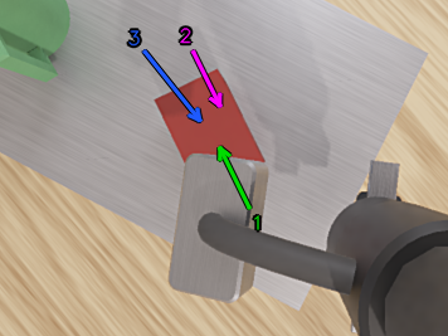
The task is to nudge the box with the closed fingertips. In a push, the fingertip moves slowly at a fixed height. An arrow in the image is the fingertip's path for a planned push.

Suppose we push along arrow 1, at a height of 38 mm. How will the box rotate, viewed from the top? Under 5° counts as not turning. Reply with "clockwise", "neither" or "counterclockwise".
neither
